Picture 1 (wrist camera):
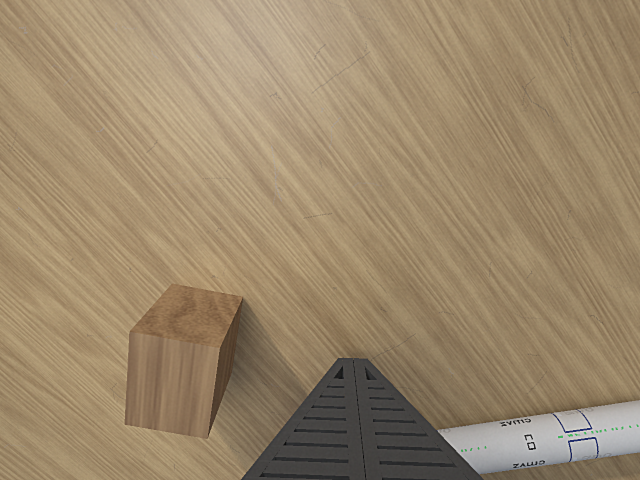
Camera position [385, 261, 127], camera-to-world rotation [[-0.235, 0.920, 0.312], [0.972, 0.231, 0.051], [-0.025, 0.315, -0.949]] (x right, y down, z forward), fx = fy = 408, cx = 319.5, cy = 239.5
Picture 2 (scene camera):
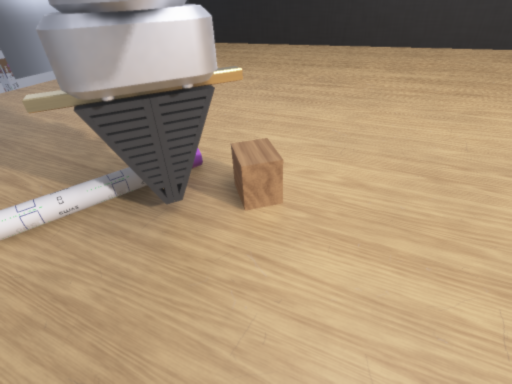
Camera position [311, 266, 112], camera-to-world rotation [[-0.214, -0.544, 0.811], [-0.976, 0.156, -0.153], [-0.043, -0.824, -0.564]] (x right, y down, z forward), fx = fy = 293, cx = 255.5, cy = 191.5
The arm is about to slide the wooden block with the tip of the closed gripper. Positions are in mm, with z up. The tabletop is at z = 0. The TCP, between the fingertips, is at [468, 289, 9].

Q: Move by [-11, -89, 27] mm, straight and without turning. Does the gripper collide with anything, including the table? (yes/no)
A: yes
